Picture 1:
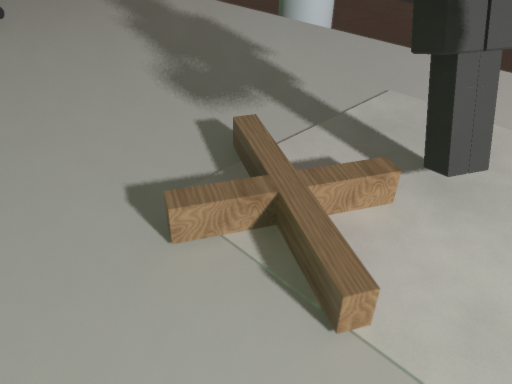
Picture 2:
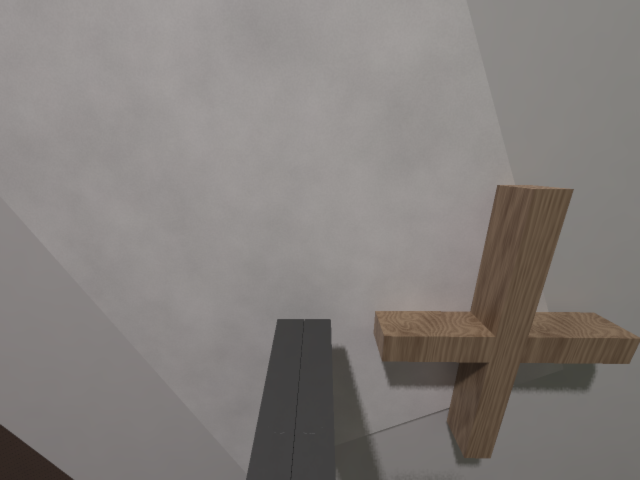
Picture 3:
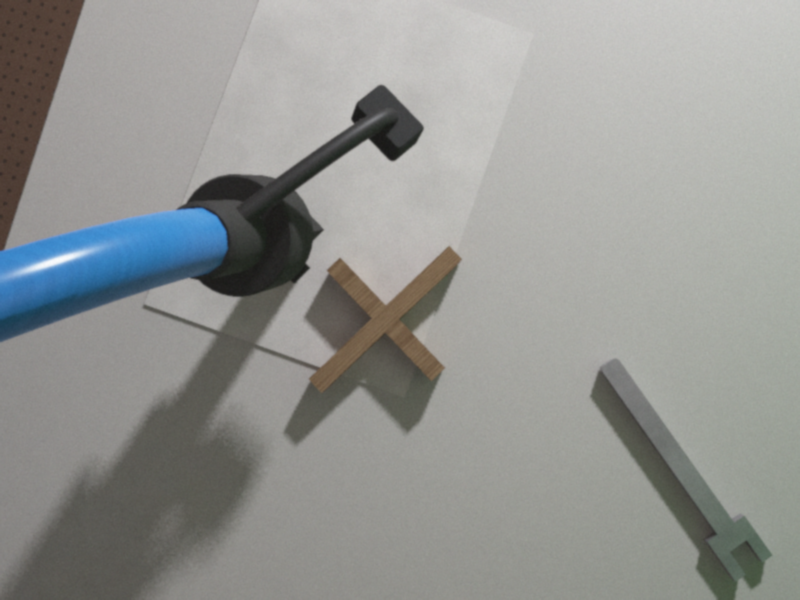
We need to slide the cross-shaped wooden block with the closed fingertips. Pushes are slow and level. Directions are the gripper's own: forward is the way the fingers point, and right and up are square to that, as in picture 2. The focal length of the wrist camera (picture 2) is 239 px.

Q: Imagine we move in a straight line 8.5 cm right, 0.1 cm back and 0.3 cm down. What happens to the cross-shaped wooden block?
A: It slides along with almost no turn.

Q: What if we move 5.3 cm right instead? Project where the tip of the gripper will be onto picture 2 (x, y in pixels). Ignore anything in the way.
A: [401, 331]
